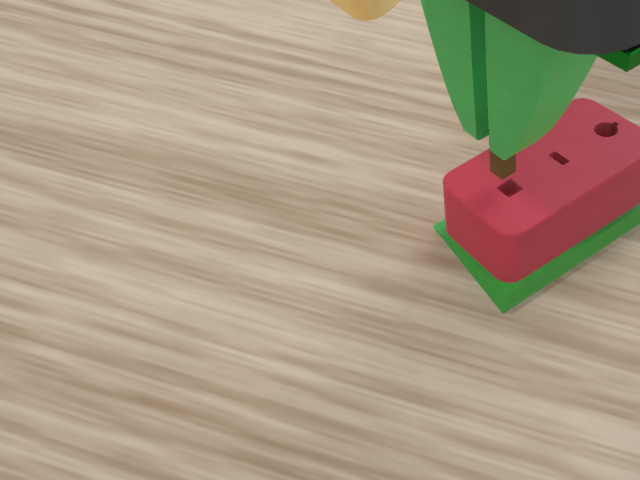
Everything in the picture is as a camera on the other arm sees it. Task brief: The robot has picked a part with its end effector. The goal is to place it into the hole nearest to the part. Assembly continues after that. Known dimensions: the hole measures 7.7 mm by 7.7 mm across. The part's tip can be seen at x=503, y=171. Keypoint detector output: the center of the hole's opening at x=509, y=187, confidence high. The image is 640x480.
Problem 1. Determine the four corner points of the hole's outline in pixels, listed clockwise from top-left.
x=496, y=187, x=510, y=178, x=523, y=188, x=508, y=197

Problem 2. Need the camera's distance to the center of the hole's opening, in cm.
29.0 cm

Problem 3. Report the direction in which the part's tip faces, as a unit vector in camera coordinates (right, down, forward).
[0.21, 0.68, 0.70]

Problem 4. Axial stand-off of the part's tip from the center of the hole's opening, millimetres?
7 mm

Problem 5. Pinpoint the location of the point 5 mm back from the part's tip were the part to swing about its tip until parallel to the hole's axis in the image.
x=503, y=162

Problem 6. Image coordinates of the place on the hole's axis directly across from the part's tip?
x=510, y=176

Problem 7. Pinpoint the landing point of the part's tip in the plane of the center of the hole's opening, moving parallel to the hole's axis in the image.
x=502, y=182

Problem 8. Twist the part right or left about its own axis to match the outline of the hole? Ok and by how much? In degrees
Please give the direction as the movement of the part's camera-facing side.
0°

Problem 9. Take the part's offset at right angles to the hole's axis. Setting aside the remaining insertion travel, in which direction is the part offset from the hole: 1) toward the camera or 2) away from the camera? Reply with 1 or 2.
2

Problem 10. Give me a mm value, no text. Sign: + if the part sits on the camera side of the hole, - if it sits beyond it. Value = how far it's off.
-3
